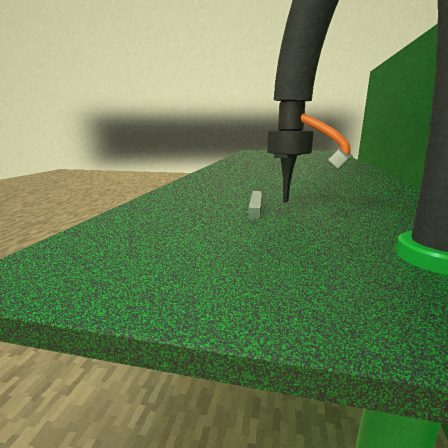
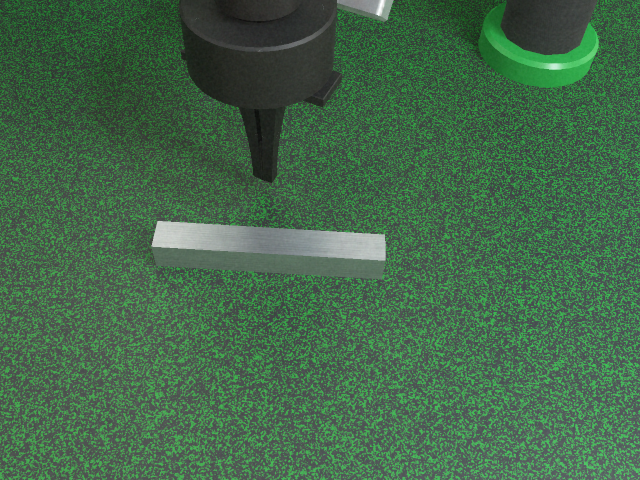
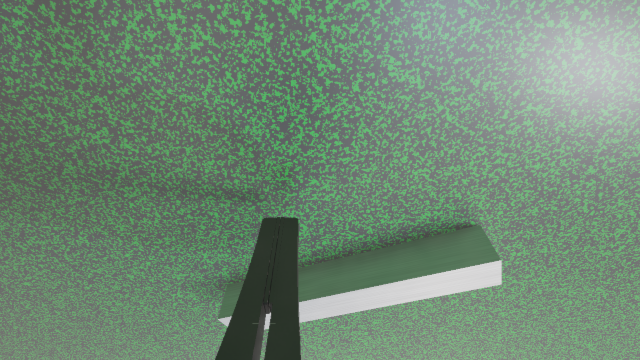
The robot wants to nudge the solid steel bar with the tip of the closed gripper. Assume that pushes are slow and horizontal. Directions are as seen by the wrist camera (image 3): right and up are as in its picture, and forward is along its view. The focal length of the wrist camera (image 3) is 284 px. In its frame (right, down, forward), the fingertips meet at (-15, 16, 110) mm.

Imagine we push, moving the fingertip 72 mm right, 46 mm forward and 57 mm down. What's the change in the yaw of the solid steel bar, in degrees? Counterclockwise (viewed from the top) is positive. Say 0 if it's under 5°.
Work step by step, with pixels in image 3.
The push goes from (281, 222) to (423, 313).
In image 3, it goes mostly right.
The center of mass is at (347, 284). Projected to the push's height, it's at (347, 289).
The push's line passes above the center of mass.
Pushing right, above the center of mass, turns it clockwise.
Answer: -37
